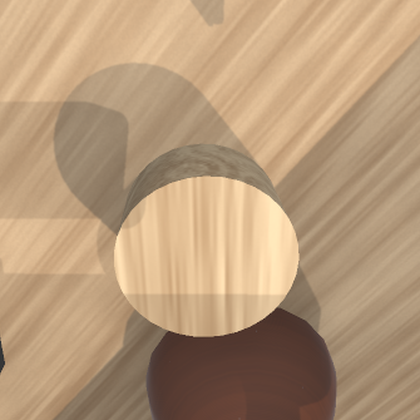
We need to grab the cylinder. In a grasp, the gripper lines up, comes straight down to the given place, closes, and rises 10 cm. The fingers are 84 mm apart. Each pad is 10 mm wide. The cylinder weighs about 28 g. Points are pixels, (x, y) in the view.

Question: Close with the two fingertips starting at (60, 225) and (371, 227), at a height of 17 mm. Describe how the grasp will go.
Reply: It's held firmly, and lifts cleanly.
